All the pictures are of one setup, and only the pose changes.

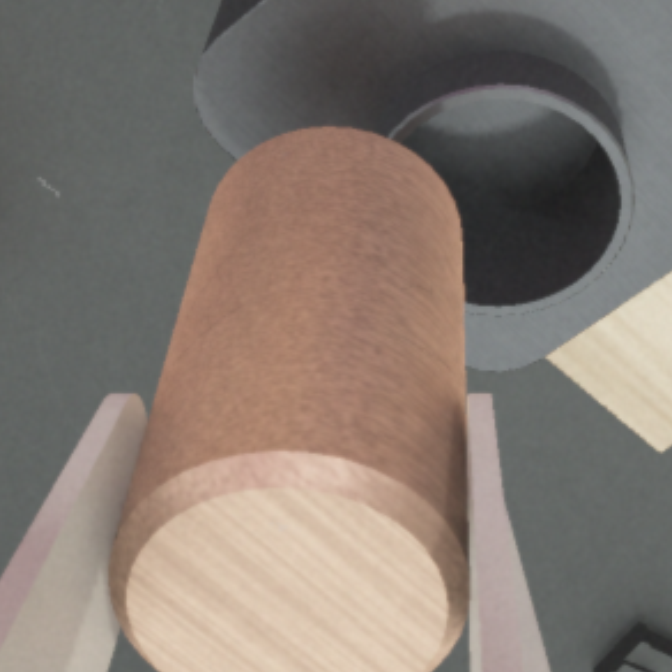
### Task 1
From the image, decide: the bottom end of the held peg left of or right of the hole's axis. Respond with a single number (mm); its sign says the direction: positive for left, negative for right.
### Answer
20.6

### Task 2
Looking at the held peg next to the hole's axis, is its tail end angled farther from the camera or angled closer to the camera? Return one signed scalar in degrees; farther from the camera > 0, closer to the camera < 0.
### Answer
0
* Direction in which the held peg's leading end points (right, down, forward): [0.00, -0.44, 0.90]

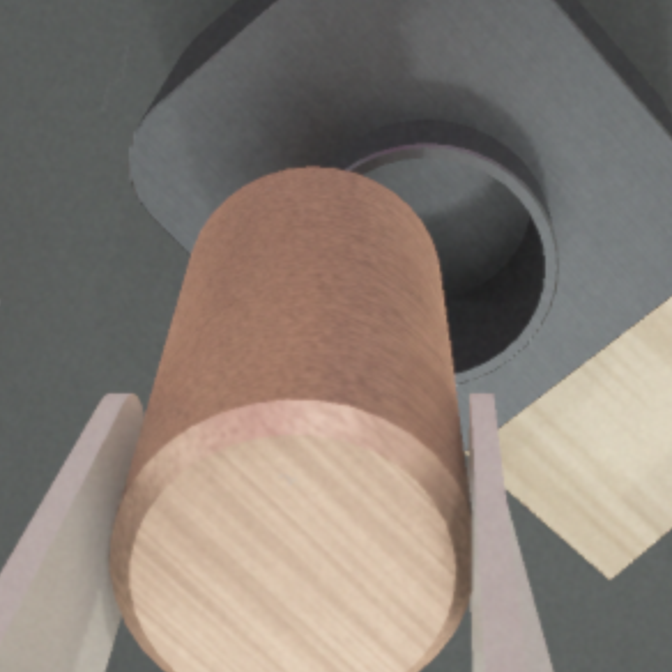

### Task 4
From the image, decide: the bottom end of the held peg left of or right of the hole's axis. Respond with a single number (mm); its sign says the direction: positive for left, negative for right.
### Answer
14.1

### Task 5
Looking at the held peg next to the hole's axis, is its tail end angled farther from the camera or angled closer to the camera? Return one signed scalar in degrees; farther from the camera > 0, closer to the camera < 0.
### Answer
0
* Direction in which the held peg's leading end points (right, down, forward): [-0.06, -0.28, 0.96]

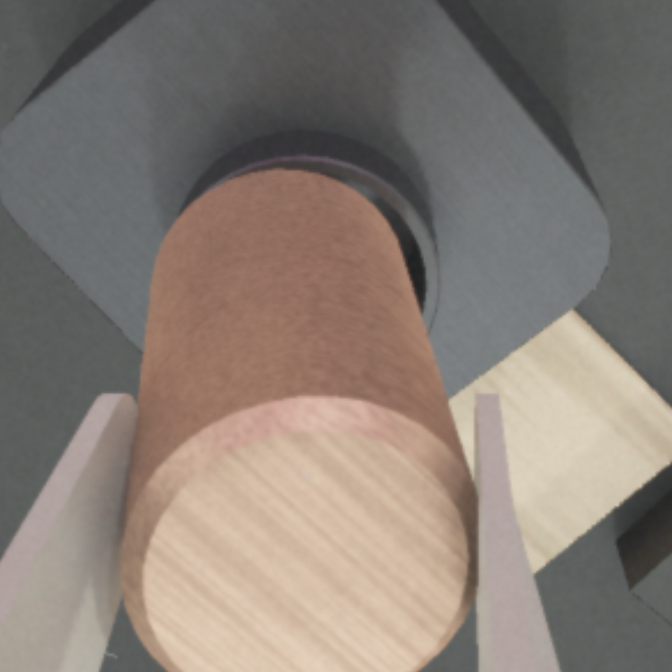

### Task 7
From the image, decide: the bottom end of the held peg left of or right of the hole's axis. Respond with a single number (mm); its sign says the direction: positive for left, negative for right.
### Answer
2.9

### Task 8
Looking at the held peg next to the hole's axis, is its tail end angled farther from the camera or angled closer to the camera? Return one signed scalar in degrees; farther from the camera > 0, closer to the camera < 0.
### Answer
-1
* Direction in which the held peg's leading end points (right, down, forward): [-0.15, -0.27, 0.95]

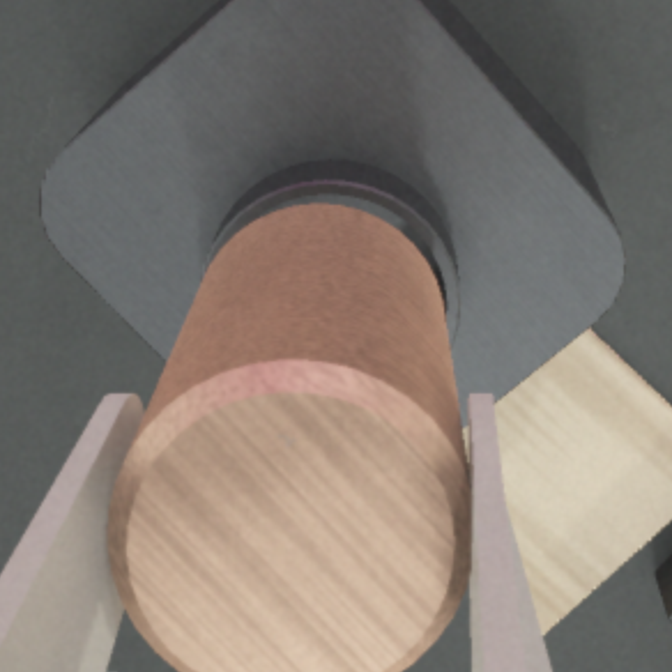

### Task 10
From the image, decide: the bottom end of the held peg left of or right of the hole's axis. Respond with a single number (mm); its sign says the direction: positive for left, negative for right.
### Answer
0.9

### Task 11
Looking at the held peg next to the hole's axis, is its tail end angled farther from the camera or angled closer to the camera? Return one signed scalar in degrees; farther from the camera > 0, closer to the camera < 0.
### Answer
-4
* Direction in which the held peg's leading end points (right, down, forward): [-0.05, -0.14, 0.99]
